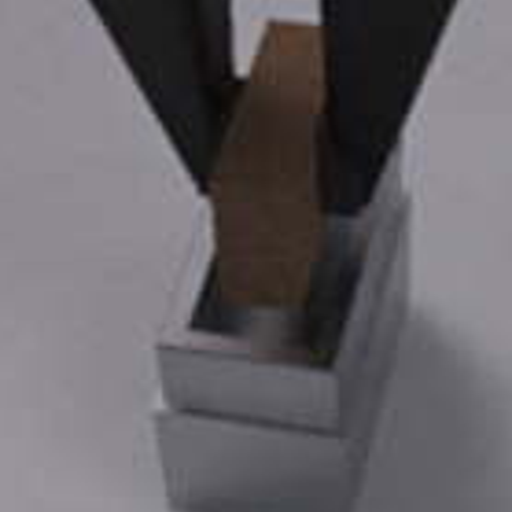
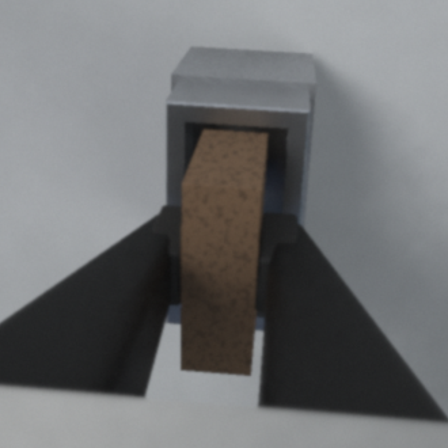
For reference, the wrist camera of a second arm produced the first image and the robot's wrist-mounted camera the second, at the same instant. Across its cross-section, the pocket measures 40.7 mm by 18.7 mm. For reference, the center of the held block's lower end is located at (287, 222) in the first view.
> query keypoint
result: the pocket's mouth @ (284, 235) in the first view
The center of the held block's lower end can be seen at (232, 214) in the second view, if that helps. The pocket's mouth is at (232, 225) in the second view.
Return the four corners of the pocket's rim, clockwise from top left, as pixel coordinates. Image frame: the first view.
(254, 131), (374, 147), (316, 349), (186, 330)
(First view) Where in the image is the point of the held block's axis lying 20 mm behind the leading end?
(281, 120)
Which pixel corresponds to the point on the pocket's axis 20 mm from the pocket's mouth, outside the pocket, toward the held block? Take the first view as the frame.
(277, 133)
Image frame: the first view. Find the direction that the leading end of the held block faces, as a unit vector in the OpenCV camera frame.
[0.05, 0.58, 0.81]
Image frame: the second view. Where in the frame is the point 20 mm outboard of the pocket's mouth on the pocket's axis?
(220, 287)
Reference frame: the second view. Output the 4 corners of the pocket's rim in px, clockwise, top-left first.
(184, 121), (288, 128), (275, 318), (182, 311)
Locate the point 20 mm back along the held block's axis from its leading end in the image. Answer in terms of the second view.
(220, 274)
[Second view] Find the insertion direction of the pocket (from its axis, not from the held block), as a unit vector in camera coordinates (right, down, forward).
[0.06, -0.34, 0.94]
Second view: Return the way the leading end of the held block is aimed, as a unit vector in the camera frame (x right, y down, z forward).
[0.06, -0.34, 0.94]
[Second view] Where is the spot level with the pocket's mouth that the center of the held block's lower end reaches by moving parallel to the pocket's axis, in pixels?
(232, 214)
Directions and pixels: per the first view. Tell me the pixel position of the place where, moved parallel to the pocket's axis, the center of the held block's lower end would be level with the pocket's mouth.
(287, 223)
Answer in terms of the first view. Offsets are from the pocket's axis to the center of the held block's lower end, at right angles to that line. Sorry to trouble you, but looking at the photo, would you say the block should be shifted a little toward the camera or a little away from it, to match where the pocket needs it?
toward
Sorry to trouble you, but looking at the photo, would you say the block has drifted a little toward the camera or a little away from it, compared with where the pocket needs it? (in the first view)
away
